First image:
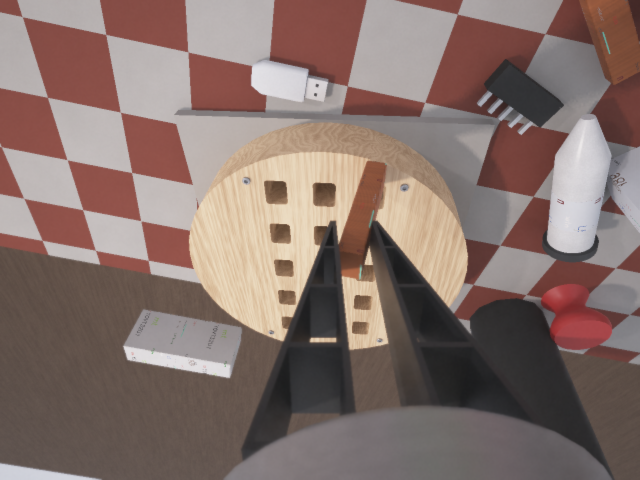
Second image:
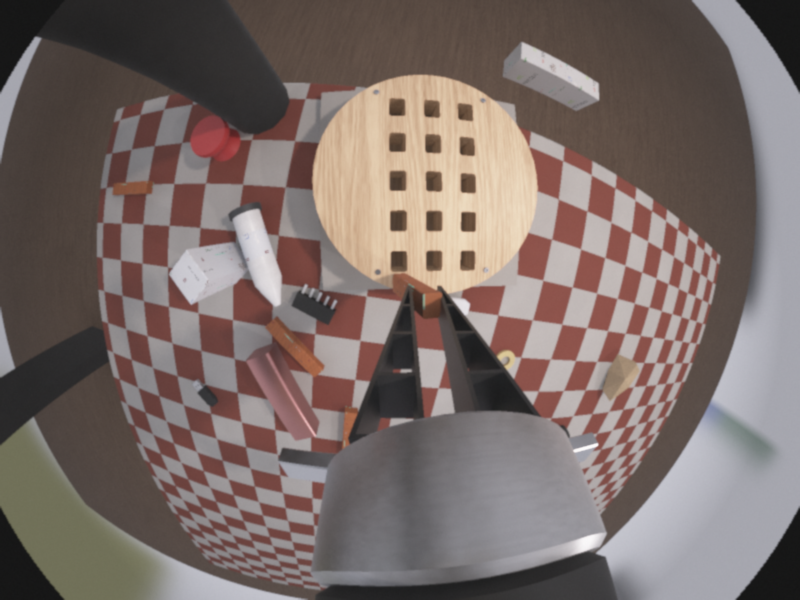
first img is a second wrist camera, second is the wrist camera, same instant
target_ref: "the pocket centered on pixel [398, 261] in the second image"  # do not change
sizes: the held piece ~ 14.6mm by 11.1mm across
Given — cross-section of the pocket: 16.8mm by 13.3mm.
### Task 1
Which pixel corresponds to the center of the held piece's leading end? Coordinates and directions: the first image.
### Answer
[375, 173]
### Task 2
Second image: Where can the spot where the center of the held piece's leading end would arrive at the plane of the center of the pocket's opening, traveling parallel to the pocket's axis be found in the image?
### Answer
[399, 282]
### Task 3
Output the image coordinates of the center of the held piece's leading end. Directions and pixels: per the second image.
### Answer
[399, 282]
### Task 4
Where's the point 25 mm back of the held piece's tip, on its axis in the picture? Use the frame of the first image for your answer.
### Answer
[367, 199]
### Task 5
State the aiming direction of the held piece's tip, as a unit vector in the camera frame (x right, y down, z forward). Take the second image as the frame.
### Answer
[-0.26, -0.24, 0.94]
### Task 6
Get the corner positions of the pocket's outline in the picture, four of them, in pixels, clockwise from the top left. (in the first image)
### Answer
[362, 184], [386, 185], [383, 209], [360, 208]
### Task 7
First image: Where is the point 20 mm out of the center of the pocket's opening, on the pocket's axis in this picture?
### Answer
[373, 219]
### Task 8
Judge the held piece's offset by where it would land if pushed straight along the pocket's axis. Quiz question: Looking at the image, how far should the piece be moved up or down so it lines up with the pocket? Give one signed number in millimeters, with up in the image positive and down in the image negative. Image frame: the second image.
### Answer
+16.6 mm
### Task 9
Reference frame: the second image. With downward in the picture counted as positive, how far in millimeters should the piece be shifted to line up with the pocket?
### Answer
-16.6 mm
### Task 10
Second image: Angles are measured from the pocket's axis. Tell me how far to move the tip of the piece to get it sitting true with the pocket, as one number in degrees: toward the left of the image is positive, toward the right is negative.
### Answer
-9°
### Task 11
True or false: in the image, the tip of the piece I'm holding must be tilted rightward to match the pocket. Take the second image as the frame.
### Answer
True
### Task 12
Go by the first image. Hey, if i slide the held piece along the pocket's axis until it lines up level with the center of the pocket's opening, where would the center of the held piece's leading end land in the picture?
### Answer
[375, 172]
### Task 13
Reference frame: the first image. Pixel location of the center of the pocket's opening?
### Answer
[373, 197]
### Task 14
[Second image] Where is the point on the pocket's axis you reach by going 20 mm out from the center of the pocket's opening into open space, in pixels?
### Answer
[401, 264]
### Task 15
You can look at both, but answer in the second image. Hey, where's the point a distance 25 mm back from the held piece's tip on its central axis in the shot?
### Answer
[408, 288]
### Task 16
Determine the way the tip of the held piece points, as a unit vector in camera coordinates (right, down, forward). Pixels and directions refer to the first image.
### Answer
[0.26, -0.65, 0.72]
